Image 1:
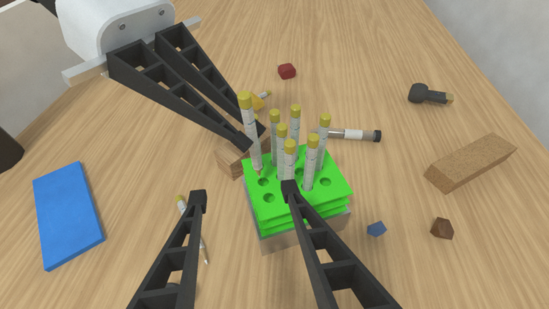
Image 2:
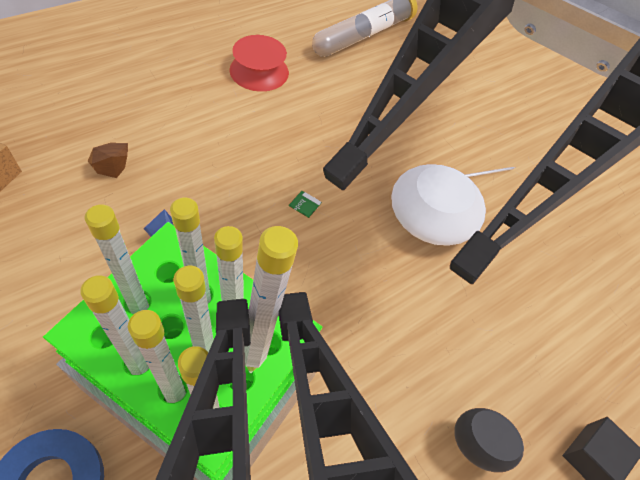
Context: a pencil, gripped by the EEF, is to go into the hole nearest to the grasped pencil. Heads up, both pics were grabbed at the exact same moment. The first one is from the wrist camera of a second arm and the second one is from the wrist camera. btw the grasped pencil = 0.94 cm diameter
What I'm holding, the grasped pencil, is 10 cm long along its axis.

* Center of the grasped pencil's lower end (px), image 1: [259, 177]
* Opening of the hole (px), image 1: [263, 181]
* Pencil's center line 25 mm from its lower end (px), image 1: [256, 161]
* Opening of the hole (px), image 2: [240, 378]
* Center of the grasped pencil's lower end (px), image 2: [250, 371]
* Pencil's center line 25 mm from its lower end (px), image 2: [255, 349]
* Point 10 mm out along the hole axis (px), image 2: [240, 370]
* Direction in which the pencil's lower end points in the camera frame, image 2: [-0.18, 0.54, 0.82]
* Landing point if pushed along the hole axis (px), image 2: [250, 379]
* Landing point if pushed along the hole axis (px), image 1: [260, 183]
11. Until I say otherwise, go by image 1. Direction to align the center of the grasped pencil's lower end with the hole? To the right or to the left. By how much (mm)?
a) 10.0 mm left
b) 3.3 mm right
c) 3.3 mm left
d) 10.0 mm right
b
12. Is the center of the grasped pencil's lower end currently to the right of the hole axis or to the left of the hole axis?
Left
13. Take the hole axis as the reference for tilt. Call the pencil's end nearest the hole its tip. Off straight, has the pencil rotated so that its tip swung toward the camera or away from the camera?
Away from the camera
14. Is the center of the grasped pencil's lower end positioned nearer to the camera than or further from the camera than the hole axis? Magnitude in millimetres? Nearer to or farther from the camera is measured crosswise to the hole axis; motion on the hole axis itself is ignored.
Nearer, 2.6 mm
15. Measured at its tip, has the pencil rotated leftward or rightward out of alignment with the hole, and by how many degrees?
Rightward, 2°
